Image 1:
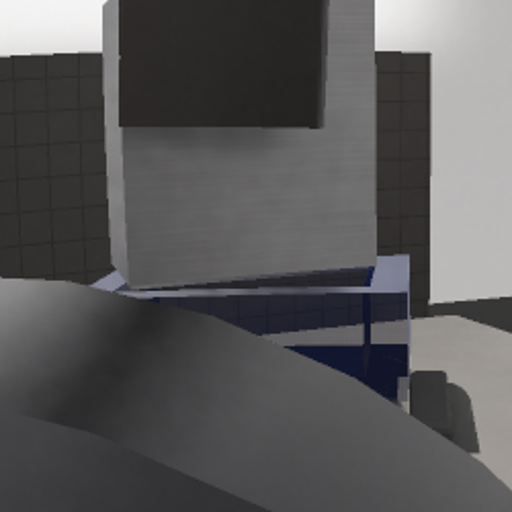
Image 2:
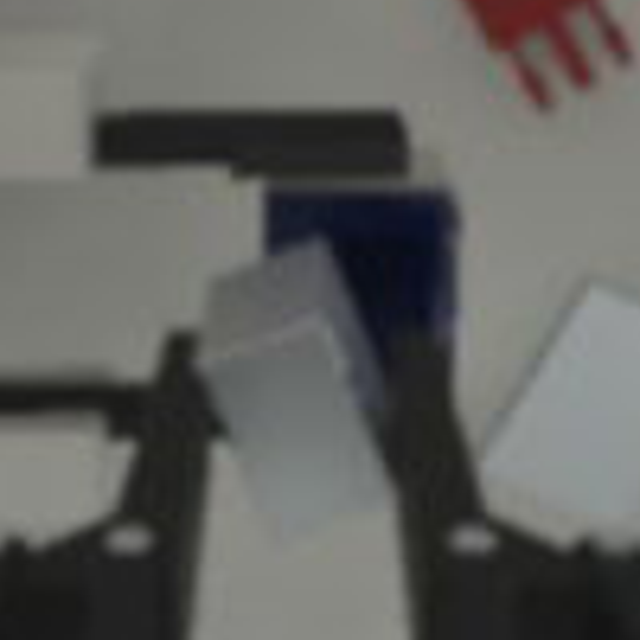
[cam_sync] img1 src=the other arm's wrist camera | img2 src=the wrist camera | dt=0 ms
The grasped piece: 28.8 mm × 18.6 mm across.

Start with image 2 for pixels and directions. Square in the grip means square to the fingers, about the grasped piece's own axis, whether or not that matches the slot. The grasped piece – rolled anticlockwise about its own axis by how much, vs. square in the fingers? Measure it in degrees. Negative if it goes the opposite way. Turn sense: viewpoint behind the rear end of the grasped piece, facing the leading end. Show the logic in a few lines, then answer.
Across its leading end, its midline runs from (249, 356) to (353, 317)
Square in the fingers, that would run from (245, 336) to (357, 337)
So it's rolled about 22° anticlockwise
=> 22

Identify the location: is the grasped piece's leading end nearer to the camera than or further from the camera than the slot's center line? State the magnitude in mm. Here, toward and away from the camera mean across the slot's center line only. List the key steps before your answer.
Image 2: leading end at (301, 337), slot at (359, 332)
Image 1: leading end at (238, 267), slot at (251, 274)
Let g be the gap along the axis, d the offset away from image 2's camera, and s the offset to the right in image 2
s ≈ -9.1 mm
In image 2 it looks -0.1 mm out along the axis: 0.38 g + 0.92 d + 0.05 s = -0.1
In image 1 it looks 0.9 mm out along the axis: 0.99 g - 0.02 d + 0.15 s = 0.9
Solving: g = 2.3 mm, d = -0.6 mm
=> 0.6 mm nearer

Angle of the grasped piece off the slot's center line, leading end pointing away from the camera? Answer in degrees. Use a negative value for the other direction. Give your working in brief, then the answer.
If it were straight, the grasped piece would be seen about 23° from end-on
It's seen about 23° from end-on
Its rear end leans 23 - 23 = 0°
=> 0

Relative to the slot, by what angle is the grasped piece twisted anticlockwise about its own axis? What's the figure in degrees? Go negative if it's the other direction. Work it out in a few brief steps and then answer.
Across its leading end, its midline runs from (249, 356) to (353, 317)
Matched to the slot, that would run from (245, 336) to (357, 337)
So it's rolled about 22° anticlockwise
=> 22

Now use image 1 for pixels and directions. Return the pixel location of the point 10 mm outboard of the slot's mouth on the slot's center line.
(248, 197)

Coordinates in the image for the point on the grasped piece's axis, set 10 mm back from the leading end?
(235, 185)

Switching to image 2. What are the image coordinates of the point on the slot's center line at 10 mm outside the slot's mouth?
(361, 357)

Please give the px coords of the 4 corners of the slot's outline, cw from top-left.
(297, 243), (423, 243), (418, 417), (297, 417)

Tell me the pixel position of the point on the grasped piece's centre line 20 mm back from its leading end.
(300, 391)

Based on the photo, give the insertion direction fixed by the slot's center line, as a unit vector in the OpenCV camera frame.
[0.00, -0.33, 0.94]

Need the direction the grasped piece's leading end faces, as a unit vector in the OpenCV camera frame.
[0.01, -0.34, 0.94]

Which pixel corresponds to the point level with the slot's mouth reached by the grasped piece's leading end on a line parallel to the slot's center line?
(301, 331)

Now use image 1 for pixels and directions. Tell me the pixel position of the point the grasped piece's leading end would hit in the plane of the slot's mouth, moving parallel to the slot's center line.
(239, 286)
